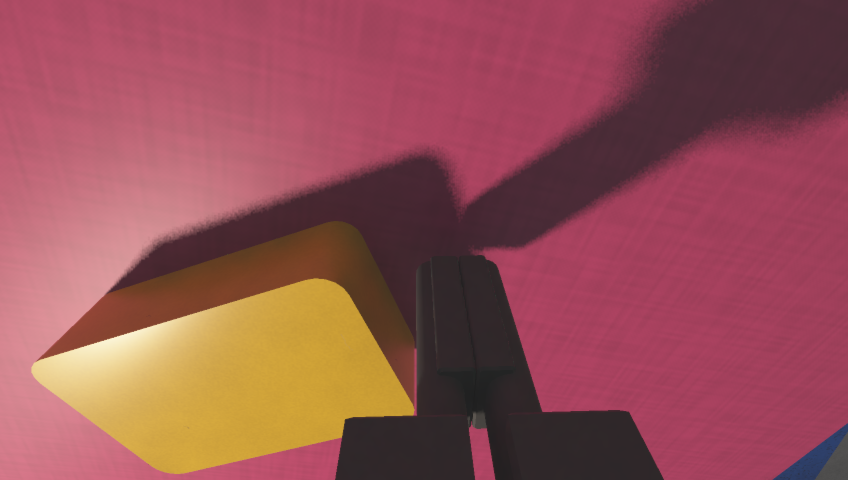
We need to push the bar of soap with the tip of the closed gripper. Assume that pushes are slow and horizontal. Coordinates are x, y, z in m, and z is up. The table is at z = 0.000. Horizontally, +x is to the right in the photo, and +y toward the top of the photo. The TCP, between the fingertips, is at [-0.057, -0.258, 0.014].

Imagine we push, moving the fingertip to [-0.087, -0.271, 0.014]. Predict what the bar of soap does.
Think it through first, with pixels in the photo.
The push goes from [456, 283] to [351, 321].
In the photo, it goes mostly left.
The center of mass is at [250, 357].
The push's line passes through the center of mass.
Pushing left, through the center of mass, slides it with almost no turn.
Answer: It slides along with almost no turn.
